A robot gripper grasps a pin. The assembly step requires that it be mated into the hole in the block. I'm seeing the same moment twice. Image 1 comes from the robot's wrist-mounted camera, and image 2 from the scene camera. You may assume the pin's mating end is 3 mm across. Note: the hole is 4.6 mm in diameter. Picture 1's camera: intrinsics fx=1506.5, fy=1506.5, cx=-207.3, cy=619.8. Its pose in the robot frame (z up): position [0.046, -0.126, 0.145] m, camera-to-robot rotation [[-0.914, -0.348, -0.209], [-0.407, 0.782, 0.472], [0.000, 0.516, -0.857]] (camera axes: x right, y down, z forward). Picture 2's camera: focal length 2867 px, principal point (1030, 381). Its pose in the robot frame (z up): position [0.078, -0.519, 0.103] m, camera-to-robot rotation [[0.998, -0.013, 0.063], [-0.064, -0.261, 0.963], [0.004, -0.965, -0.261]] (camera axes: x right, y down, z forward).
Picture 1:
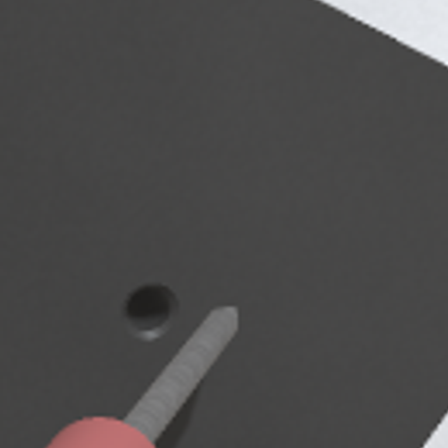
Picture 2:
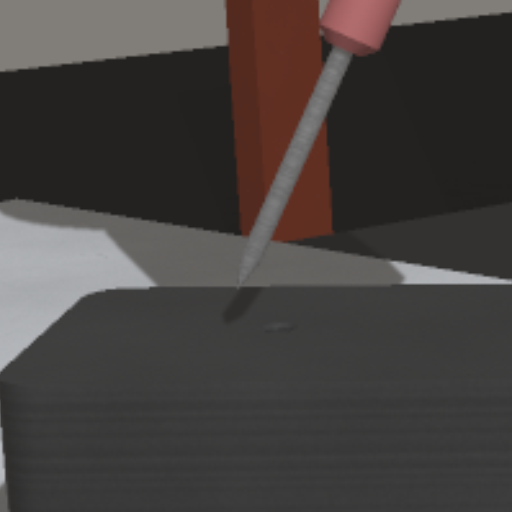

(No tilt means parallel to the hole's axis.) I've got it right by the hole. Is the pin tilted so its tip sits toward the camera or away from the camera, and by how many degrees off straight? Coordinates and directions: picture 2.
Tip toward the camera, 7.0°
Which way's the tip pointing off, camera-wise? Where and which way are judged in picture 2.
Toward the camera.
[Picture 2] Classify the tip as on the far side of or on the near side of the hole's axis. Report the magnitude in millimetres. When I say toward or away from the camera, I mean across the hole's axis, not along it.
near side, 4.2 mm
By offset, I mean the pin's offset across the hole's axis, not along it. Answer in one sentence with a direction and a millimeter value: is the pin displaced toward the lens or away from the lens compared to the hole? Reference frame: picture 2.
It is displaced 4.2 mm toward the lens.
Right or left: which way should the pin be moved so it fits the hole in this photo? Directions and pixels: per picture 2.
right
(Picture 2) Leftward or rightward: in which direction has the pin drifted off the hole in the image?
Leftward
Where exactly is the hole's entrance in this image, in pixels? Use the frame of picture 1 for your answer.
(149, 311)
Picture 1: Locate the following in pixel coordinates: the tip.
(233, 308)
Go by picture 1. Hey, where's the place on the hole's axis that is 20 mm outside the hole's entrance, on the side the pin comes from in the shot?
(194, 387)
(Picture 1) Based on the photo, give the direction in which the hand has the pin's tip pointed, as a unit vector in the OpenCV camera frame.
[0.46, -0.47, 0.75]
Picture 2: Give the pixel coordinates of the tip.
(237, 287)
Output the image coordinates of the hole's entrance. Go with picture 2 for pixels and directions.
(278, 327)
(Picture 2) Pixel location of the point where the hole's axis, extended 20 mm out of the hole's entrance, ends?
(269, 198)
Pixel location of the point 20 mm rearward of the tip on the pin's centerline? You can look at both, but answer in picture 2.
(292, 164)
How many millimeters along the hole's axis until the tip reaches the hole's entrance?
7.5 mm
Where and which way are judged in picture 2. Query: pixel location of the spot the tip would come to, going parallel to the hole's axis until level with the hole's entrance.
(241, 336)
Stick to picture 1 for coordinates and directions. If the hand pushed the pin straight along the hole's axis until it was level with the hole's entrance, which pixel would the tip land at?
(215, 283)
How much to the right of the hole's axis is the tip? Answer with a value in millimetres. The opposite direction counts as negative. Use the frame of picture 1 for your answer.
6.2
